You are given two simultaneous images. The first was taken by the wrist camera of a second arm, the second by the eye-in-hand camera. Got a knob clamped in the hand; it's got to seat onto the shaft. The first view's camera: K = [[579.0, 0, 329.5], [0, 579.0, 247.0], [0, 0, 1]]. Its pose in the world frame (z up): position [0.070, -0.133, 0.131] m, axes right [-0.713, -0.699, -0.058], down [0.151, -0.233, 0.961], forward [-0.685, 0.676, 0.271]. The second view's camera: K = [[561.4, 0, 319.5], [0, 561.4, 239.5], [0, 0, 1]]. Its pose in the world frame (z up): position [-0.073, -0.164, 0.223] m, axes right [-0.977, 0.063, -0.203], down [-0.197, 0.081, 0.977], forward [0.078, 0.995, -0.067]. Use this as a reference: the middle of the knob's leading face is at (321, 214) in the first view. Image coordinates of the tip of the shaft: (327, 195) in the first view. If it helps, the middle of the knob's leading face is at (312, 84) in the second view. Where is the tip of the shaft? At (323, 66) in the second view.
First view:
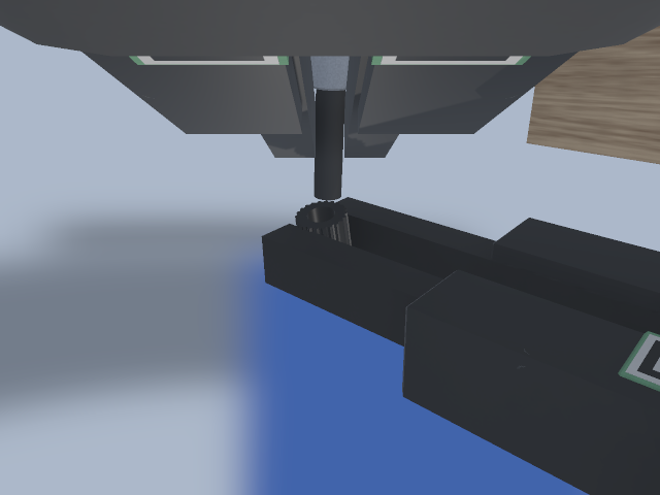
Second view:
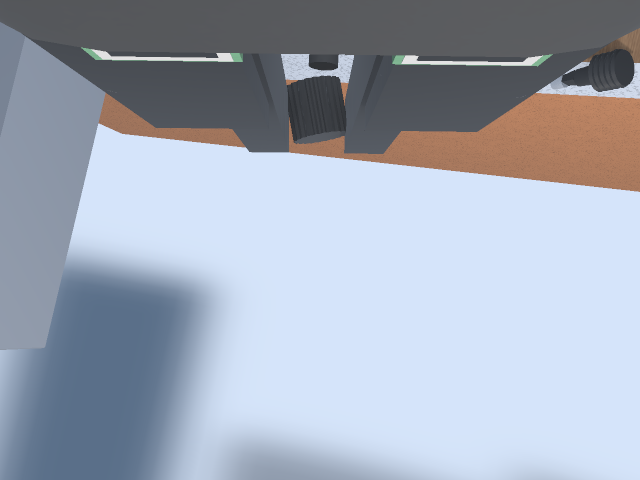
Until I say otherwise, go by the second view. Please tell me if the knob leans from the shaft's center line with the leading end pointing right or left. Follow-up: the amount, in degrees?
Left, 14 degrees
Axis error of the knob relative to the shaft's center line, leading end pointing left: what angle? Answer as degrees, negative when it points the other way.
14
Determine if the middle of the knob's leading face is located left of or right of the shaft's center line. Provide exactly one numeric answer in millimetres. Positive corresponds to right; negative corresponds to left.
-2.8
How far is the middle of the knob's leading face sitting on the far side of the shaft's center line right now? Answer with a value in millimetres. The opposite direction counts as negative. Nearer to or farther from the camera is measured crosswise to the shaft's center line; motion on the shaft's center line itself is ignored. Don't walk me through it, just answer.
0.0
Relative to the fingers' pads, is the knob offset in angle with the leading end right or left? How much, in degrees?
Left, 11 degrees
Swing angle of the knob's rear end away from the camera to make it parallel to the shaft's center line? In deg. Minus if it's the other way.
0
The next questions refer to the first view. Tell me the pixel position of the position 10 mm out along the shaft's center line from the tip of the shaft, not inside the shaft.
(326, 225)
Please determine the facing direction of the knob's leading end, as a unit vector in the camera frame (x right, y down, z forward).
[-0.12, -0.80, -0.58]
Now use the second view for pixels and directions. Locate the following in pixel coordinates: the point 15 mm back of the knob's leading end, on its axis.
(321, 136)
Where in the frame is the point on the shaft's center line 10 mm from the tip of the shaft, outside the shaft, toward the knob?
(320, 101)
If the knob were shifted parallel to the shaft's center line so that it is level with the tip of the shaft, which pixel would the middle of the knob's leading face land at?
(313, 65)
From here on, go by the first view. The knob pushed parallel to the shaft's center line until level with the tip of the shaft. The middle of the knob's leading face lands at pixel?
(321, 197)
